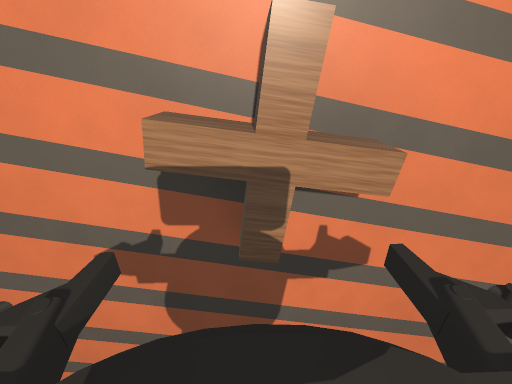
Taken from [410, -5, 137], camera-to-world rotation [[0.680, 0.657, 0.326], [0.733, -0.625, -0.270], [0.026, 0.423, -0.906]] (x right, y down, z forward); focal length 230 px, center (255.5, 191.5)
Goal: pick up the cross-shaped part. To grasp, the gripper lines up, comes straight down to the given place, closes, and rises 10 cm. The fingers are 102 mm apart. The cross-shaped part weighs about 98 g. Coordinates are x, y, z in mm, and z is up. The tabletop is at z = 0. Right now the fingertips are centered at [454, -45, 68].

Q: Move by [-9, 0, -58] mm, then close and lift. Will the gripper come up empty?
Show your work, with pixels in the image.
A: Open fingertips: [154, 184] and [326, 180]
Their height above the table: 11 mm
Way in: a finger hits the cross-shaped part at [340, 185].
Answer: Yes.

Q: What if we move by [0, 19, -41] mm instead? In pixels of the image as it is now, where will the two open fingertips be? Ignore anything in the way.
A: [179, 187] and [376, 182]

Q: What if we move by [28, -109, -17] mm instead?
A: [70, 365] and [238, 359]

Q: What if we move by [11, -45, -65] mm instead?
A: [142, 241] and [288, 237]
